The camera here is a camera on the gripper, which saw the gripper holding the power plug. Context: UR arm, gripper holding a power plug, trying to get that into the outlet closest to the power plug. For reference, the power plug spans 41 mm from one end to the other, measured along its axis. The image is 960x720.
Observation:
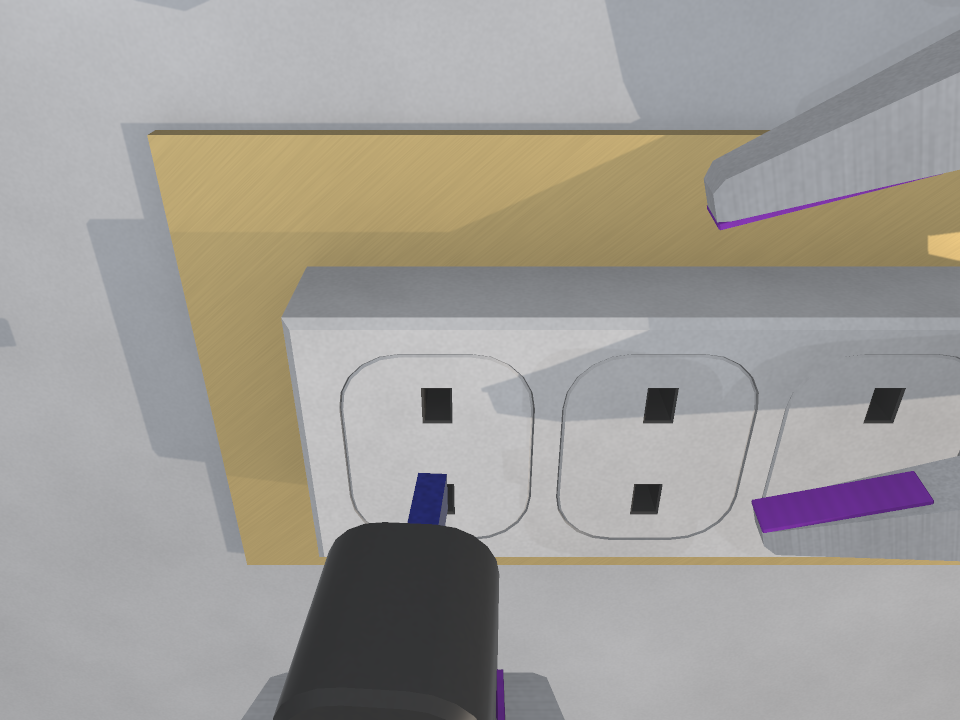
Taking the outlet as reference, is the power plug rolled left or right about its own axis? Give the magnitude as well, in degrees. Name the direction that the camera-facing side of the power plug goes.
0°
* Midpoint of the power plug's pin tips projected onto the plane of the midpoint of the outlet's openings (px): (444, 431)
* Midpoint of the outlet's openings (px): (438, 454)

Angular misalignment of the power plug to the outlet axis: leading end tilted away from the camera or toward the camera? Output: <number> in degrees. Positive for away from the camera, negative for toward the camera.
0
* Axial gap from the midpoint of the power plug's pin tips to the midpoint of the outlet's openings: 28 mm
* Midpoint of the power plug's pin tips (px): (436, 545)

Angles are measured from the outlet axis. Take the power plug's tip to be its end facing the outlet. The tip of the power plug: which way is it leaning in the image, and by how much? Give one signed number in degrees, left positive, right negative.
-4°

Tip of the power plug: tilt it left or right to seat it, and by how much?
Left by 4°

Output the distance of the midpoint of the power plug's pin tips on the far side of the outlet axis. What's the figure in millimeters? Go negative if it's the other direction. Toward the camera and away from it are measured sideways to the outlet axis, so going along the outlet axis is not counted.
-5

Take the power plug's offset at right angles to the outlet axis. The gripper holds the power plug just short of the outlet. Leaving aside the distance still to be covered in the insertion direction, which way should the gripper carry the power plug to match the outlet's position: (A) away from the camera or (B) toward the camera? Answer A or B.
A
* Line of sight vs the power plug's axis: 45°
